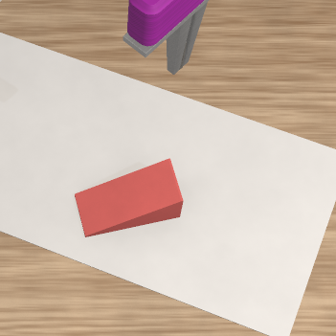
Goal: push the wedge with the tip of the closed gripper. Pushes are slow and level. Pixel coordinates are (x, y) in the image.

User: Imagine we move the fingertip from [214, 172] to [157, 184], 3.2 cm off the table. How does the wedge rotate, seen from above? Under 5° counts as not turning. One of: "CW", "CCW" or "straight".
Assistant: straight
